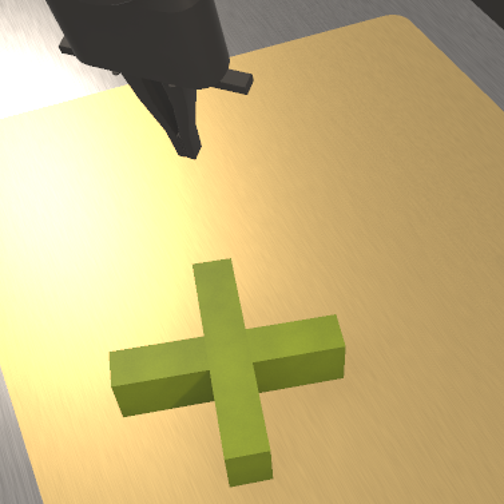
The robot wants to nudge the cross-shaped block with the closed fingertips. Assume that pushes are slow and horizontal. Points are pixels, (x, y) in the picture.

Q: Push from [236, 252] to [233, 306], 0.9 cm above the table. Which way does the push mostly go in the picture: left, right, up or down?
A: down

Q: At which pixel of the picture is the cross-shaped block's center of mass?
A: [230, 365]

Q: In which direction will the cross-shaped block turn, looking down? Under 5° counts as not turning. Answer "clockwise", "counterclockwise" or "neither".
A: neither
